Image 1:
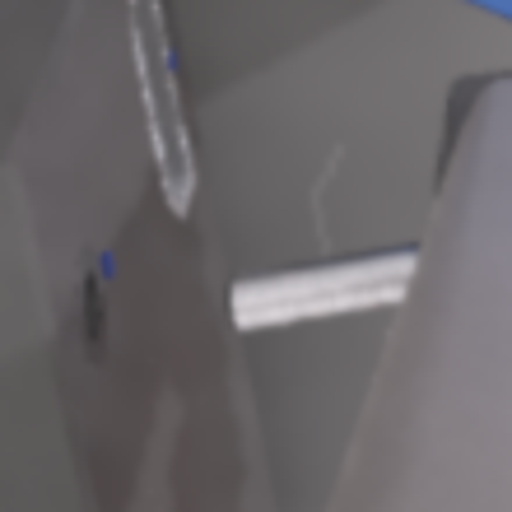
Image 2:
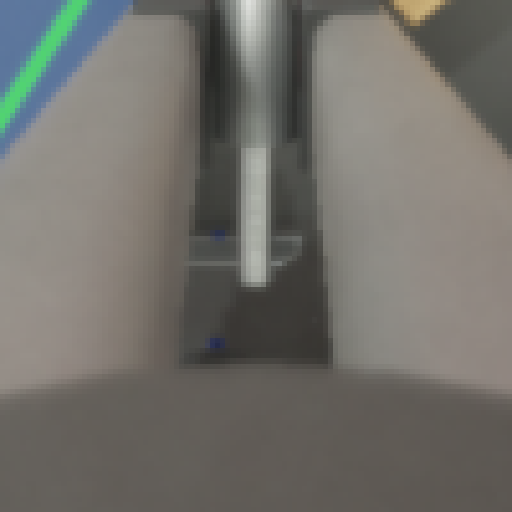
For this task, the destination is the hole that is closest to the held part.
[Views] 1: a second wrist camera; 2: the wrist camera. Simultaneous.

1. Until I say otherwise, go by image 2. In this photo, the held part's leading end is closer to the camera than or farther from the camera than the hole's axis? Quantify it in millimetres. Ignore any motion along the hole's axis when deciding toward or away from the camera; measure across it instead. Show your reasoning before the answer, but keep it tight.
Image 2: tip at (255, 283), hole at (215, 365)
Image 1: tip at (228, 304), hole at (91, 305)
Let g be the gap along the axis, d the offset away from image 2's camera, and s the offset to the right in image 2
s ≈ 4.7 mm
In image 2 it looks 9.6 mm out along the axis: 0.88 g + 0.48 d - 0.01 s = 9.6
In image 1 it looks 1.3 mm across the axis (down is positive): -0.51 d + 0.86 s = 1.3
Solving: g = 8.0 mm, d = 5.4 mm
Final answer: farther, 5.4 mm

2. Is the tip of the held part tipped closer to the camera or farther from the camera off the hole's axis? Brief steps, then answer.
Tip at (255, 283)
30 mm back along its center line: (256, 33)
If it were straight, that would be at (255, 38)
The difference has a component of 5.8 px farther from the camera
At about 2.54 px/mm, that's 5.8 / 2.54 = 2.3 mm
Its rear end leans asin(2.3 / 30) = 4° that way, so its tip points closer to the camera
Final answer: closer

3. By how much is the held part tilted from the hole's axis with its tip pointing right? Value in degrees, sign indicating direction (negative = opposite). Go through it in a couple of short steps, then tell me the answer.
Tip at (255, 283)
30 mm back along its center line: (256, 33)
If it were straight, that would be at (255, 38)
The difference has a component of 1.0 px right
At about 8.95 px/mm, that's 1.0 / 8.95 = 0.1 mm
Its rear end leans asin(0.1 / 30) = 0° that way
Final answer: 0

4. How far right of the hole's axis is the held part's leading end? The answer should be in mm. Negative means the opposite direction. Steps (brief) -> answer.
Tip at (255, 283), hole at (215, 365)
Gap along the axis ≈ 8.0 mm
Pushed straight in, it lands at (255, 342)
Its miss has a component of 40.0 px right
Scale that way ≈ 8.48 px/mm
Offset = 40.0 / 8.48 = 4.7 mm
Final answer: 4.7
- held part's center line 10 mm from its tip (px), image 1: (366, 279)
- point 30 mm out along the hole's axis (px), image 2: (212, 123)
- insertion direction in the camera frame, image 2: [0.00, 0.97, 0.26]
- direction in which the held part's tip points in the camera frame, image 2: [0.00, 0.98, 0.19]
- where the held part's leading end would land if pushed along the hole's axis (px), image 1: (117, 320)
